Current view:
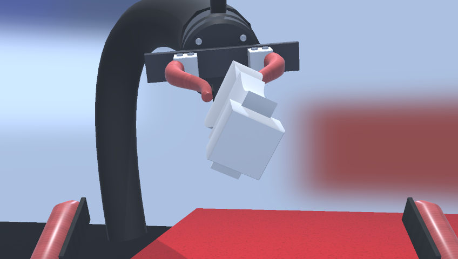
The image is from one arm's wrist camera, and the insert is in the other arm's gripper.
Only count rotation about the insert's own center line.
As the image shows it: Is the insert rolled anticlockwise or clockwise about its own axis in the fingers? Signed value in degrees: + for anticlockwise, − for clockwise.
-29
